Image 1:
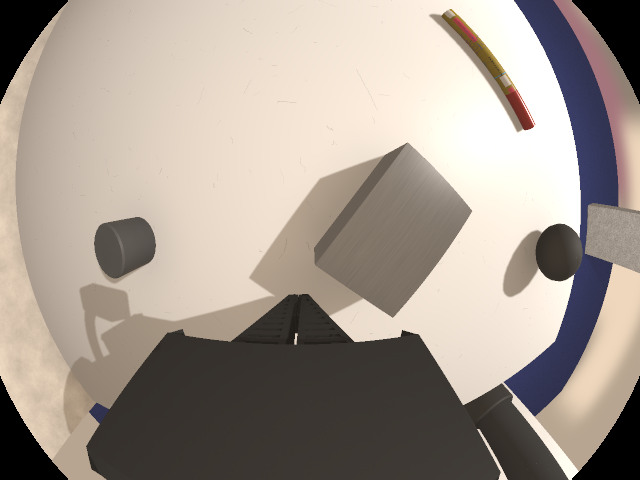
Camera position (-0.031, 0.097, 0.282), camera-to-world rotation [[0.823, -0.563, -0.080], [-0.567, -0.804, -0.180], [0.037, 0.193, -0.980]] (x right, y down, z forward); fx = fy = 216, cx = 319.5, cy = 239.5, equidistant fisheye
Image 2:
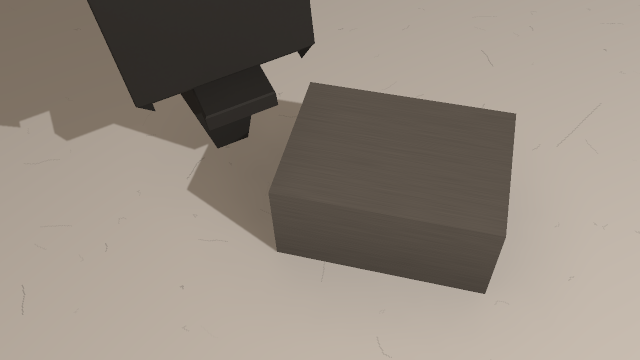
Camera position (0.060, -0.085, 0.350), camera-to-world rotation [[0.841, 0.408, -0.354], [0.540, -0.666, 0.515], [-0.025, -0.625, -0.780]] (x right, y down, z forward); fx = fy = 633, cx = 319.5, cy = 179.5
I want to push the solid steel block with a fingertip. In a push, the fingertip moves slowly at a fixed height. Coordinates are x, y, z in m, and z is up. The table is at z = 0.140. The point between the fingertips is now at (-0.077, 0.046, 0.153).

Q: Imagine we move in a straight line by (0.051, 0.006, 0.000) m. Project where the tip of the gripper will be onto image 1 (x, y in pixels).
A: (359, 253)

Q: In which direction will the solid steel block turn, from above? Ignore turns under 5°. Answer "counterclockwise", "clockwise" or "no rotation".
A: no rotation

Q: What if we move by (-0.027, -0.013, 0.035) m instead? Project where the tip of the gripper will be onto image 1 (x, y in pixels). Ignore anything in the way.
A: (273, 367)

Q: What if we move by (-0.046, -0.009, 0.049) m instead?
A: (240, 389)
